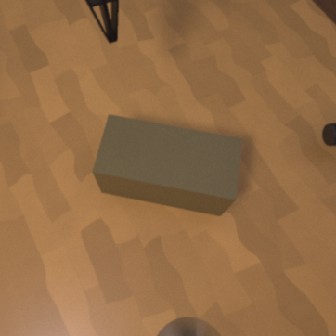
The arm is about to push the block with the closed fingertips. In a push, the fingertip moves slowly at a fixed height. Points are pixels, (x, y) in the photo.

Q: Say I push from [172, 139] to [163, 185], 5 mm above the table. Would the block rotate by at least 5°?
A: No.
